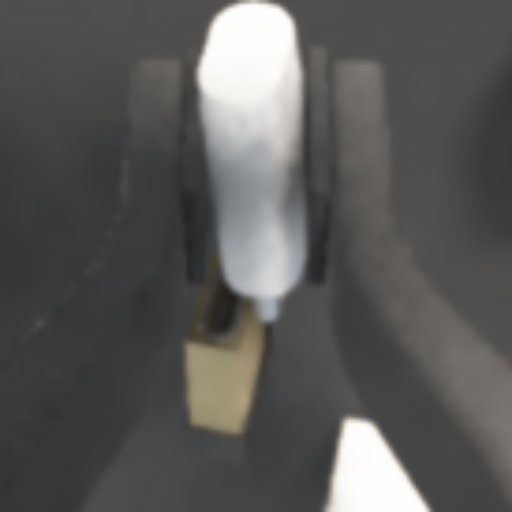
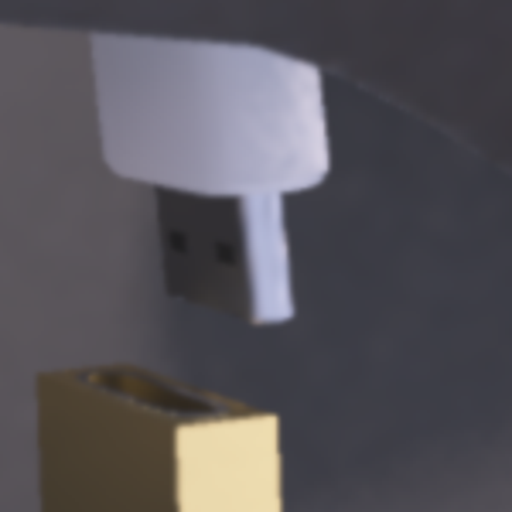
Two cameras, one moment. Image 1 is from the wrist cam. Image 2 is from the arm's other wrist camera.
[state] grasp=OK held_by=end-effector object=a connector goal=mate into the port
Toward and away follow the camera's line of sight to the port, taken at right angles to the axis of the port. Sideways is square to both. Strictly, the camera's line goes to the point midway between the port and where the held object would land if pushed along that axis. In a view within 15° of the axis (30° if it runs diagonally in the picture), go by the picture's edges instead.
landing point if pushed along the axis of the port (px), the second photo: (231, 383)
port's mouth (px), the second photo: (150, 393)
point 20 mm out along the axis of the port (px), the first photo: (223, 184)
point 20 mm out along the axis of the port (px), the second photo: (136, 4)
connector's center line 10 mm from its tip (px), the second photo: (207, 116)
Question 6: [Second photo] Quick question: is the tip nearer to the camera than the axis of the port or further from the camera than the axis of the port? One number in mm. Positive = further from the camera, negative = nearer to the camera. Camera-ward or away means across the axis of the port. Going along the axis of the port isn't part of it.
3.2
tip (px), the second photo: (228, 306)
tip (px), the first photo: (273, 287)
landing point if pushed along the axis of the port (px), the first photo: (273, 309)
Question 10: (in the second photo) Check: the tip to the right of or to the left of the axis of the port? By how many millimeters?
right, 3.9 mm
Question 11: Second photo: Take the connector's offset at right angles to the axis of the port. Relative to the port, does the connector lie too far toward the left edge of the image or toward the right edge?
It lies too far toward the right edge.
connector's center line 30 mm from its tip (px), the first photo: (250, 89)
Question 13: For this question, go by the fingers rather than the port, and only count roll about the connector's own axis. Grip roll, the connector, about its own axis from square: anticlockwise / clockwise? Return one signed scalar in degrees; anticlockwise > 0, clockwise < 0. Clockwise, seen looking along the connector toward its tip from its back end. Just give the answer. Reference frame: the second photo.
-12
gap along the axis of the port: 4.0 mm
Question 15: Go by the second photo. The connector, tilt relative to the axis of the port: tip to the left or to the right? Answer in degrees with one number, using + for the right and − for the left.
4
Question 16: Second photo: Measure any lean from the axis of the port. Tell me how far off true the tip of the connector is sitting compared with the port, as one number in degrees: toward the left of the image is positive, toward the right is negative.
-4°
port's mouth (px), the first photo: (225, 301)
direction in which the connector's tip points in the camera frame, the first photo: [0.09, 0.68, 0.73]
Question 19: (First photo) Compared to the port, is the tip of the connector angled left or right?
Right.
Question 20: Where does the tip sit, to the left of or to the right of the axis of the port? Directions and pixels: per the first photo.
right
